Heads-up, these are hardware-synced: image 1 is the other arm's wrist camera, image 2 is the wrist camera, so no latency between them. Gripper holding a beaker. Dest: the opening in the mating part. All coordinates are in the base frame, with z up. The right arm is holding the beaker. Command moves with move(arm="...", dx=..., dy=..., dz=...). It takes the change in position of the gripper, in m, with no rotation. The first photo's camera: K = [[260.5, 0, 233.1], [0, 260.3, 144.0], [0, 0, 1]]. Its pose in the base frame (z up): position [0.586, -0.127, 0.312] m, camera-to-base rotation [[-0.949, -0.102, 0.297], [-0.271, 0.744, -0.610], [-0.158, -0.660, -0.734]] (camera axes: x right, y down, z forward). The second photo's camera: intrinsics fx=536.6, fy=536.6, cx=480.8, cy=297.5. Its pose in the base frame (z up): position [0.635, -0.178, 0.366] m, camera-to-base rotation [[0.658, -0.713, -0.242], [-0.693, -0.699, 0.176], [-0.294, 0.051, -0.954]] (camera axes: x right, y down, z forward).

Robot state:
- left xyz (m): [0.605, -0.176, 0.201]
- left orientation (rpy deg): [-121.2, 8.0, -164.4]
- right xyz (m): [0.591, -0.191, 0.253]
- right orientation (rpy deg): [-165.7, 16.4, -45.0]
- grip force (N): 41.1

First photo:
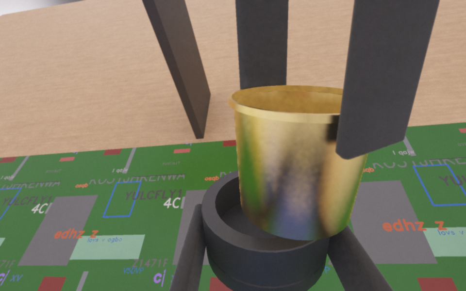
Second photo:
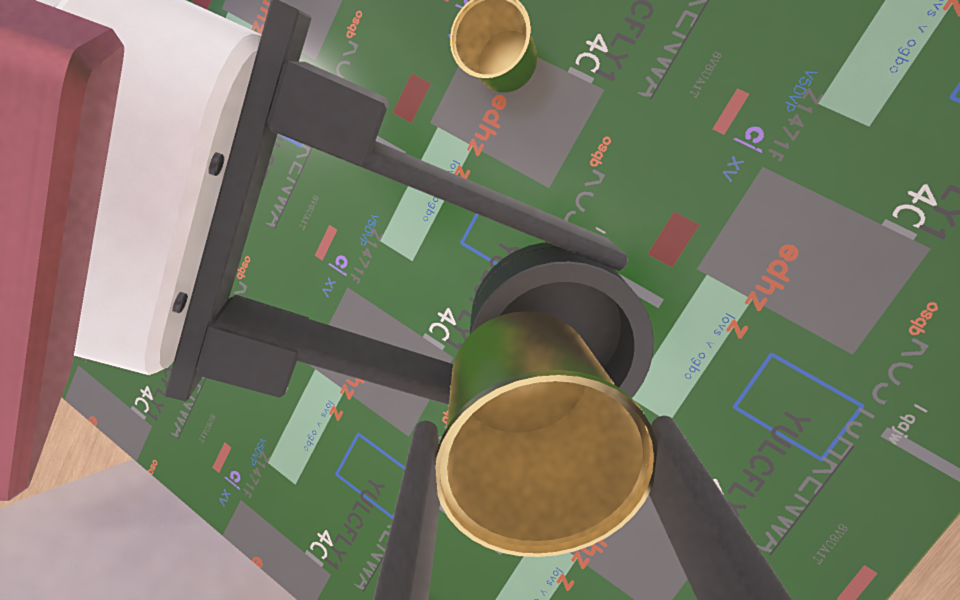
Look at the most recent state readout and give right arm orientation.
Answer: [-165.7, 16.4, -45.0]
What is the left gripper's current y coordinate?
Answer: -0.176
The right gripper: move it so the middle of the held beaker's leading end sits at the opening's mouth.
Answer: move(arm="right", dx=0.011, dy=-0.003, dz=-0.006)
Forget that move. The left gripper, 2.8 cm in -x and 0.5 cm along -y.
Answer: move(arm="left", dx=-0.028, dy=-0.005, dz=0.000)
